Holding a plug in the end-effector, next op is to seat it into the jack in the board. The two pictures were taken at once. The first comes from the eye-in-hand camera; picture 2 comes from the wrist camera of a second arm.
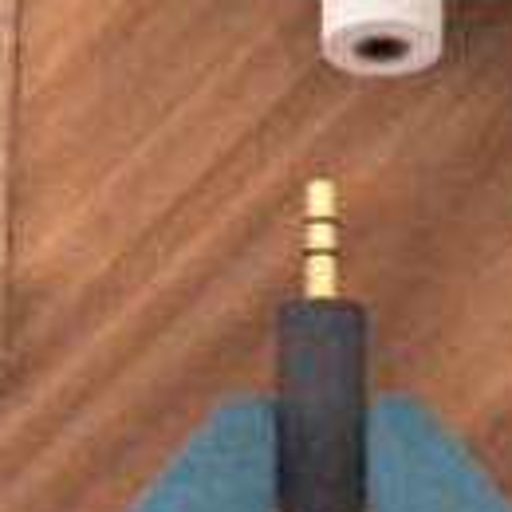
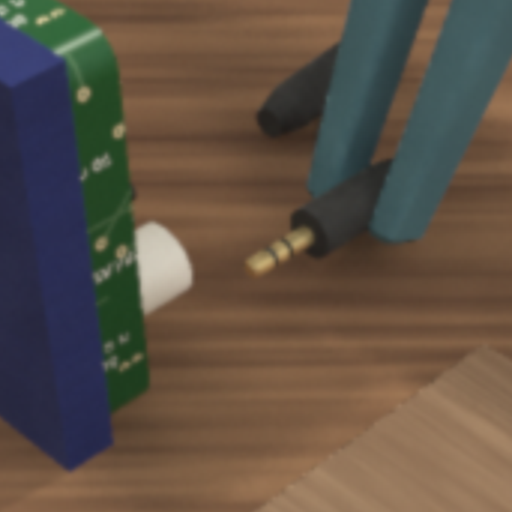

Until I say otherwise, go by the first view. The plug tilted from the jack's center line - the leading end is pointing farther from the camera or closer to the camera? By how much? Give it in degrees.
Closer, 1°
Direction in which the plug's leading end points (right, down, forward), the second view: [-0.68, 0.51, -0.53]
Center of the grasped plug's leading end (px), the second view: (249, 270)
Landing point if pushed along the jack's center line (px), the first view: (321, 76)

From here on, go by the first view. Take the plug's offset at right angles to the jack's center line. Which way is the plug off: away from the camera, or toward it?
away

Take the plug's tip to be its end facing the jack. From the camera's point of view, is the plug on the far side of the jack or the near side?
The far side
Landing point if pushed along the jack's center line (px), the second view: (194, 304)
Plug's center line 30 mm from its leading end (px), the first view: (320, 459)
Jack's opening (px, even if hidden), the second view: (166, 257)
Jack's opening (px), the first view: (381, 48)
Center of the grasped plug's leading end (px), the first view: (321, 183)
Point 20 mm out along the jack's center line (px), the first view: (383, 229)
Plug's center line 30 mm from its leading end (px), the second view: (373, 194)

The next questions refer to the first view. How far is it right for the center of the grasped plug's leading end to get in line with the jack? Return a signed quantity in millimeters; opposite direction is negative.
7

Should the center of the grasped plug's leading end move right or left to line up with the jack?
Right

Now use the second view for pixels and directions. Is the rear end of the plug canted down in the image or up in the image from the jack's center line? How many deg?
0°
